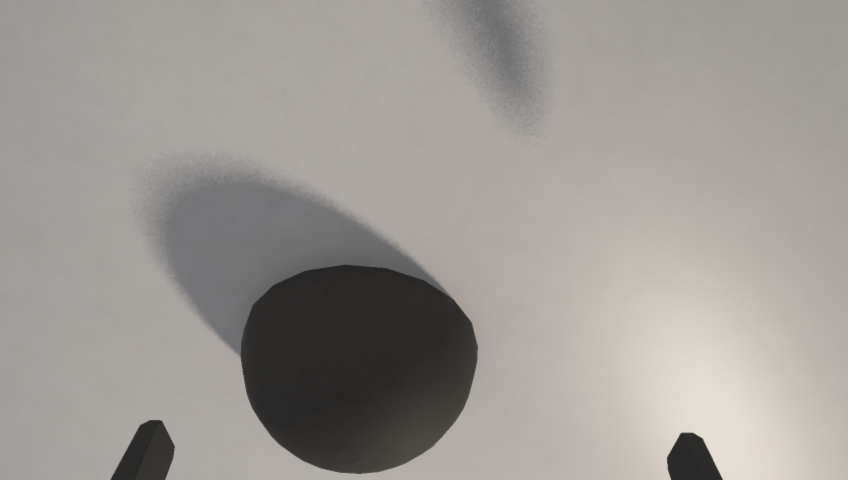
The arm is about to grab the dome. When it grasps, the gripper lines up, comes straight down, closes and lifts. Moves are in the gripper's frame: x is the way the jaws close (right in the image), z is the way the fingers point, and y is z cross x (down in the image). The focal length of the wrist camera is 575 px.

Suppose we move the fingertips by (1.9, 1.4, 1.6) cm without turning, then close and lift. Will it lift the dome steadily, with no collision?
No.

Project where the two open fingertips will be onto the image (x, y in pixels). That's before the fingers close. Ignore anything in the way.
(298, 401) and (717, 411)

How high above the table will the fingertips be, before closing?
1.6 cm

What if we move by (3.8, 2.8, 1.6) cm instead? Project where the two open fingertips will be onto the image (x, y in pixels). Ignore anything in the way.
(388, 442) and (779, 451)

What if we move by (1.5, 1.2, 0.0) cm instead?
(261, 468) and (731, 479)
